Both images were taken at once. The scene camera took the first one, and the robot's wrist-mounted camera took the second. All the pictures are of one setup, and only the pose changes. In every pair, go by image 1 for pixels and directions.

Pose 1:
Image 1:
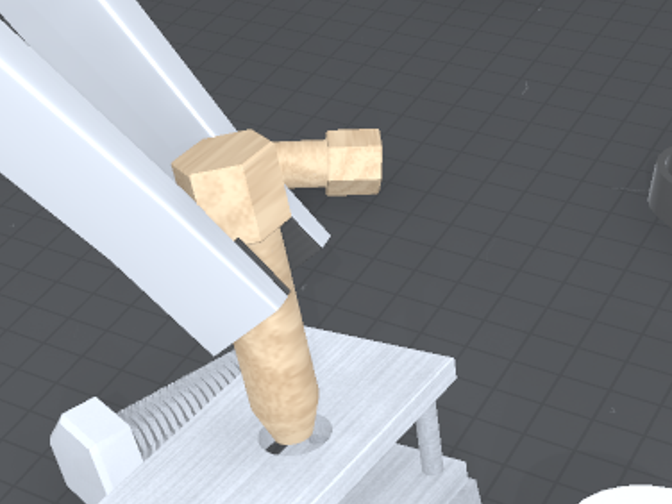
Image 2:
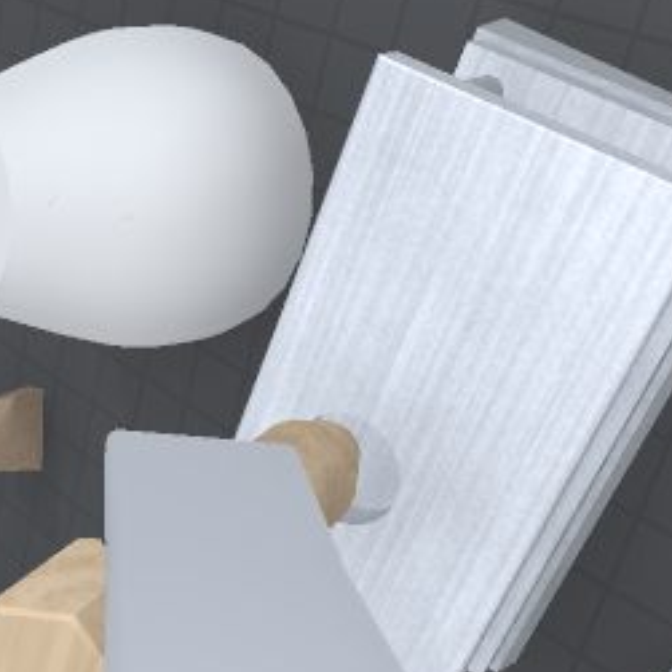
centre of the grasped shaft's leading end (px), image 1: [293, 433]
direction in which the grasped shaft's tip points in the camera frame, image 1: [0.29, 0.81, 0.50]

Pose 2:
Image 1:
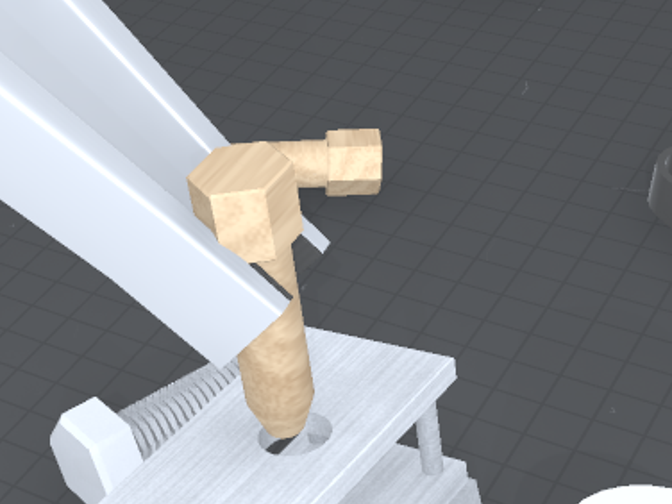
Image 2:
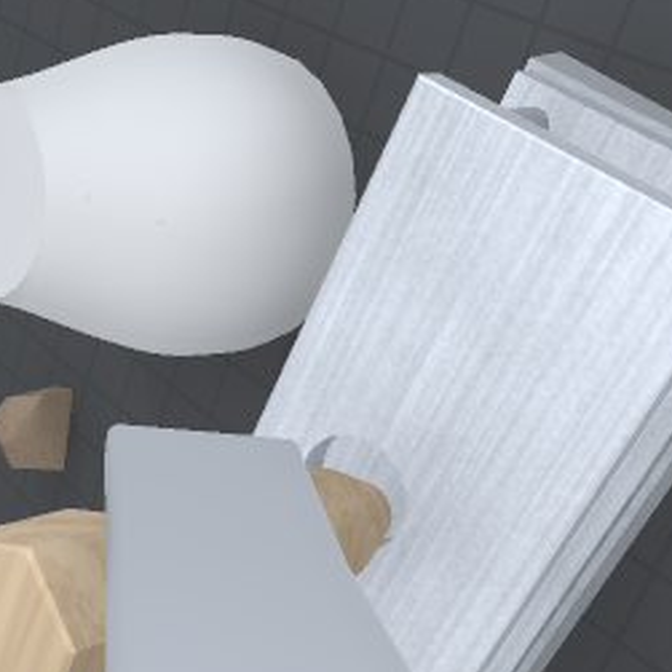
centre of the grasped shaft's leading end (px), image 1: [285, 425]
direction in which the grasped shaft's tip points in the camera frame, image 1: [0.24, 0.73, 0.64]

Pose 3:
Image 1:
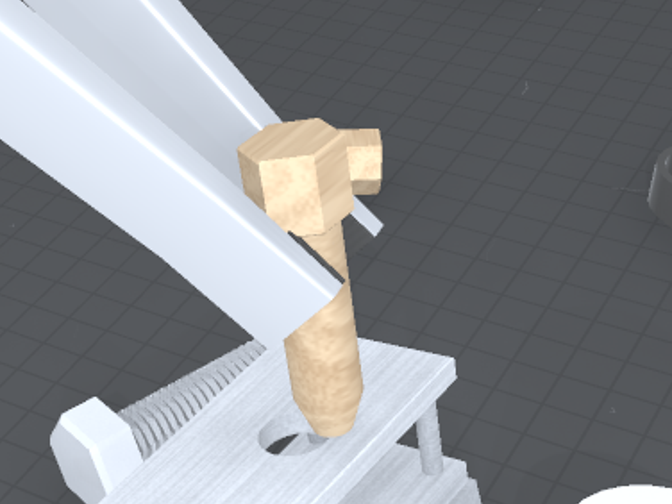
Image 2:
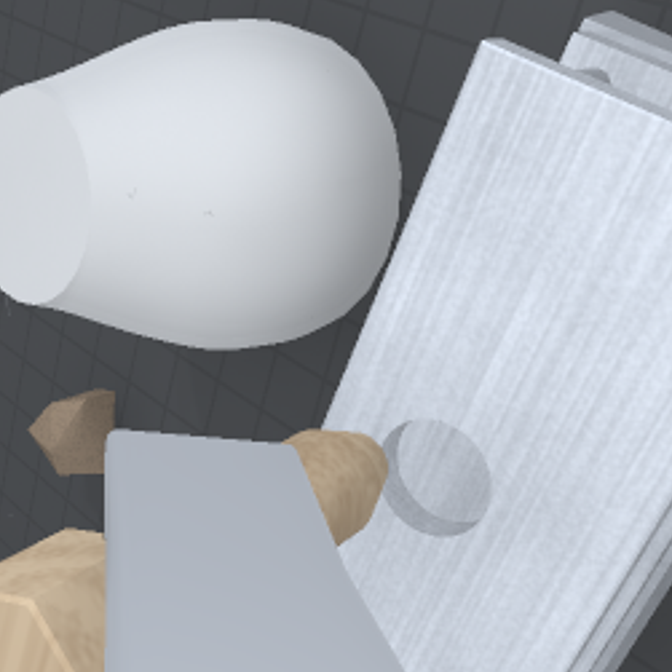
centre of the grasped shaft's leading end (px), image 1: [333, 425]
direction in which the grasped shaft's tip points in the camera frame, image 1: [0.23, 0.81, 0.54]

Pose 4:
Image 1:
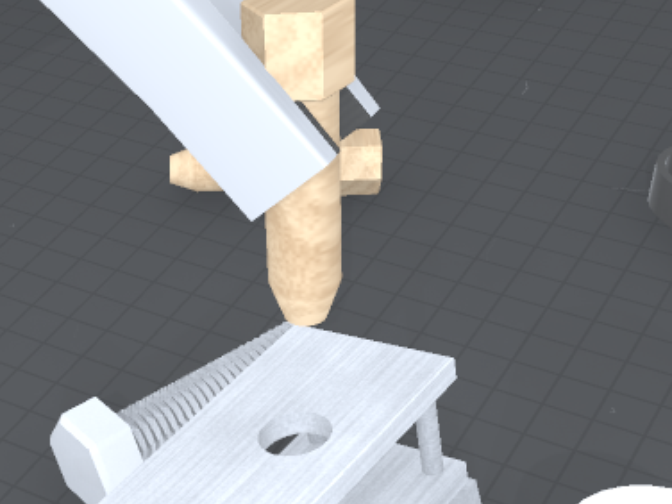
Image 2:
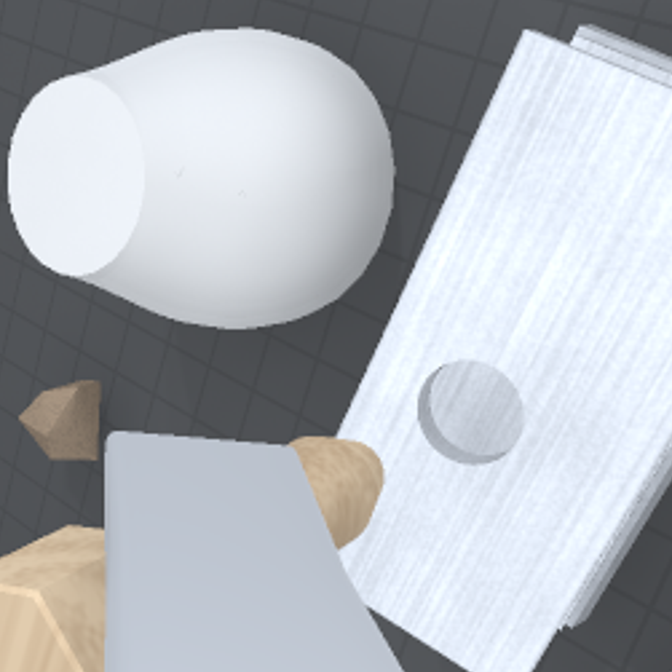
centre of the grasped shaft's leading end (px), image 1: [305, 315]
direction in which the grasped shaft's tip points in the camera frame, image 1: [0.12, 0.82, 0.56]
